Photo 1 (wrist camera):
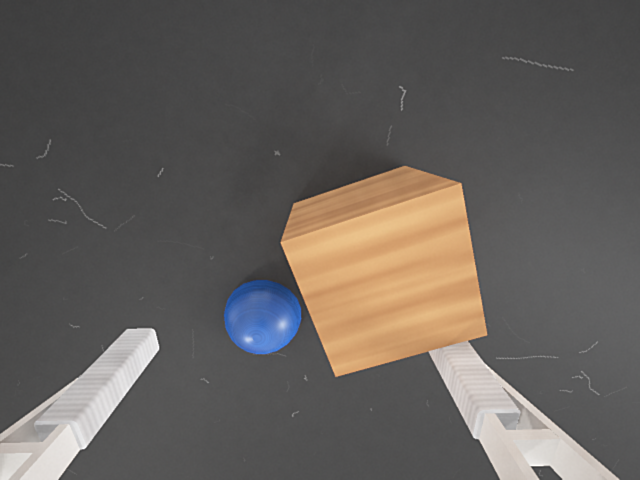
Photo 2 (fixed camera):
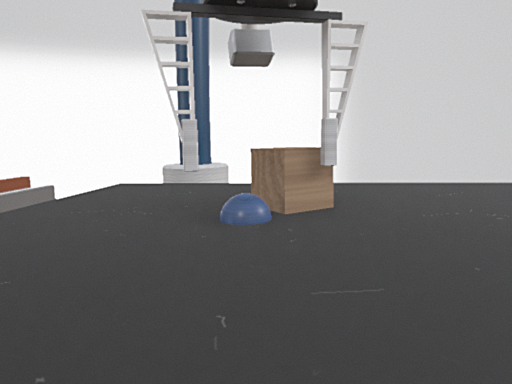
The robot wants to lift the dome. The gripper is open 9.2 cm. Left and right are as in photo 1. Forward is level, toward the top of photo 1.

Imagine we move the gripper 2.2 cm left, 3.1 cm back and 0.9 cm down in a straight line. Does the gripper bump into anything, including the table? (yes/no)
no
